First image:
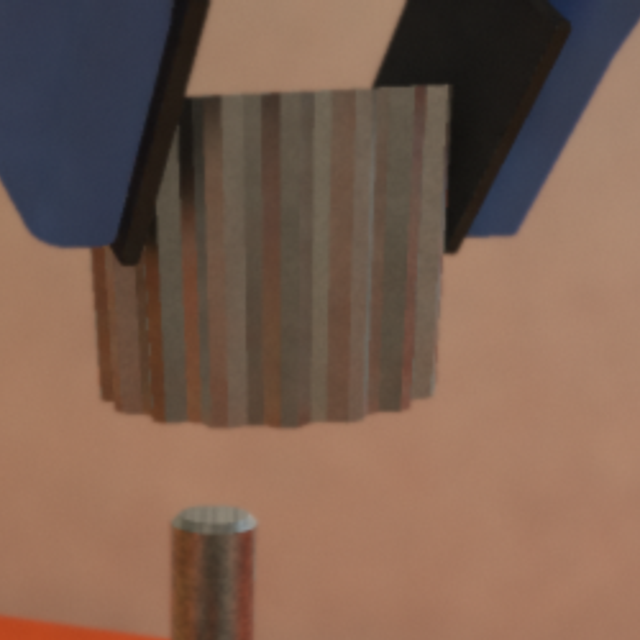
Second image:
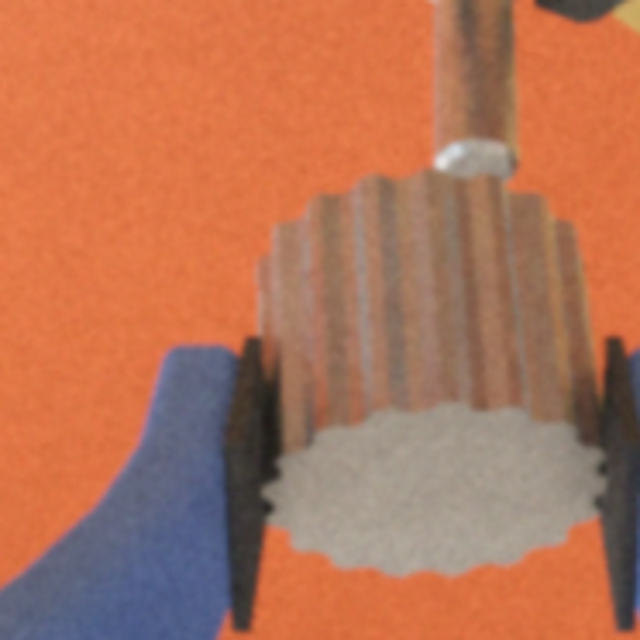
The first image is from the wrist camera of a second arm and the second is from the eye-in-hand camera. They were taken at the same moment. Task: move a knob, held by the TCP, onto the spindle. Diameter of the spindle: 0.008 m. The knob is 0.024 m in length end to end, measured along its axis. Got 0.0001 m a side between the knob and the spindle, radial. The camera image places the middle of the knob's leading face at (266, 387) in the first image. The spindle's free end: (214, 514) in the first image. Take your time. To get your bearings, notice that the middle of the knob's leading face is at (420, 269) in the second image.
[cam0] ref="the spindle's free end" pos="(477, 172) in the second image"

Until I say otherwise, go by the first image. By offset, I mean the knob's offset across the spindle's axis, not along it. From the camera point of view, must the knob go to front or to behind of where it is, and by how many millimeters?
To front, 3 mm

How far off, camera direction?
3 mm too far from the camera.

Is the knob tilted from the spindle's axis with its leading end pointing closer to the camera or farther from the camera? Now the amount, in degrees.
3.1 degrees farther

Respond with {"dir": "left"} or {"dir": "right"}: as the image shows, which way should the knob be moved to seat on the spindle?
{"dir": "left"}

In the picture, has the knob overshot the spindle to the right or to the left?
It has overshot to the right.

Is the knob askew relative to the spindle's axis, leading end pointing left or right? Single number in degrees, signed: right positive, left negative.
2.3

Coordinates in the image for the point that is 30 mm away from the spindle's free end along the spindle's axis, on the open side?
(220, 159)

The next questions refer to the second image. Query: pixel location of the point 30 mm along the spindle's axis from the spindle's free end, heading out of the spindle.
(481, 447)

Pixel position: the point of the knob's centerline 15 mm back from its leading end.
(430, 407)

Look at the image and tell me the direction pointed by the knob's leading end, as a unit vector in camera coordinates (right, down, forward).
[-0.06, -0.83, 0.55]

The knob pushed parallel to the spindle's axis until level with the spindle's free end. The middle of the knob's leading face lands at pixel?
(420, 173)

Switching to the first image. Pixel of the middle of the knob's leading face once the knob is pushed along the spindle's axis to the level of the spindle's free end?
(262, 506)
